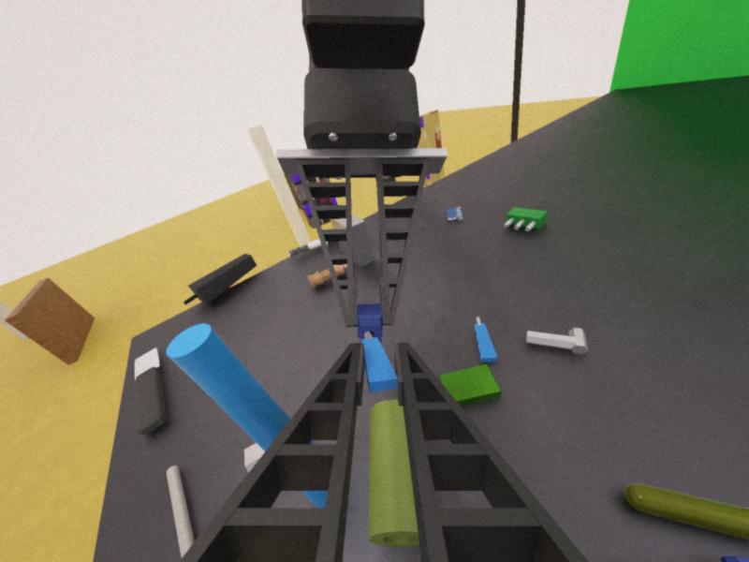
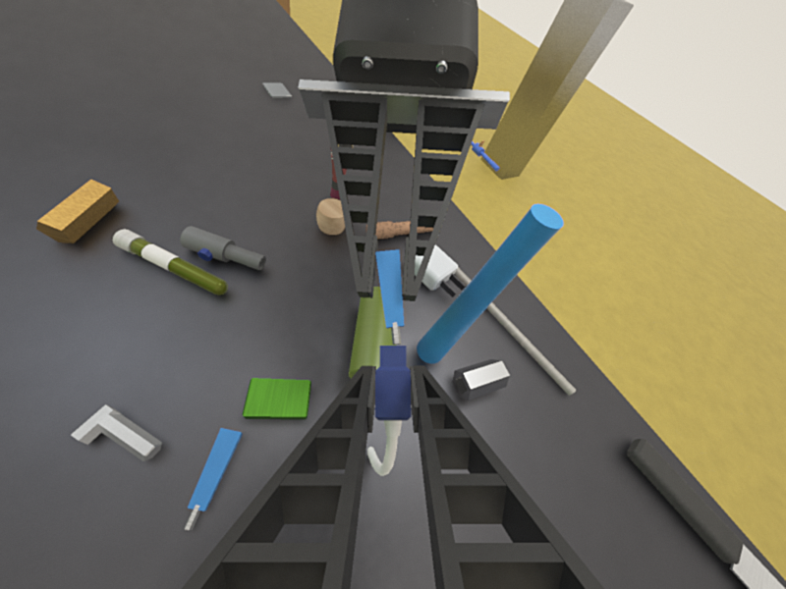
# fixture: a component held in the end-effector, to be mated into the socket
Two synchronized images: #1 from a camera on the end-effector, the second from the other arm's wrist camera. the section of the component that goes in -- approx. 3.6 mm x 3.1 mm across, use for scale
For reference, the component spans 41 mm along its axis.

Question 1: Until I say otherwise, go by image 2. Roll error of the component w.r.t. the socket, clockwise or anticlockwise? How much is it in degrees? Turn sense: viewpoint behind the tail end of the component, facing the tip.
Hard to tell from this view: probably between 10° clockwise and 27° anticlockwise. A closer look or another angle would help.

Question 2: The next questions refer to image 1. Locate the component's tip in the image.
[367, 334]

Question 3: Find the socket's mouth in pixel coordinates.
[370, 334]

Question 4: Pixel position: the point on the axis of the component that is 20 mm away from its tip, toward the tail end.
[374, 355]

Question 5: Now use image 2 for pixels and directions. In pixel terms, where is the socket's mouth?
[393, 346]

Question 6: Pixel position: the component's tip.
[396, 344]

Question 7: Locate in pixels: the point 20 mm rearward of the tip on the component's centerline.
[392, 297]

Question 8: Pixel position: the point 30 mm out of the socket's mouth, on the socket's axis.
[393, 278]

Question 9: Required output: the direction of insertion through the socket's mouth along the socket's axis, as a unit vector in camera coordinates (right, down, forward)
[0.00, 0.97, -0.25]

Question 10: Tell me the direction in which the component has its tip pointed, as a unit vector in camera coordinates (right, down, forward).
[0.10, 0.96, -0.25]

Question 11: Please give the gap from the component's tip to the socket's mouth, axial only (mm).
1

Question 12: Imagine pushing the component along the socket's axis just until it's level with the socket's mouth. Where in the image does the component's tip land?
[396, 346]

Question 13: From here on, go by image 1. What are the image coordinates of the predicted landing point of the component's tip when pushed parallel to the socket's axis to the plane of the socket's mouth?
[367, 333]
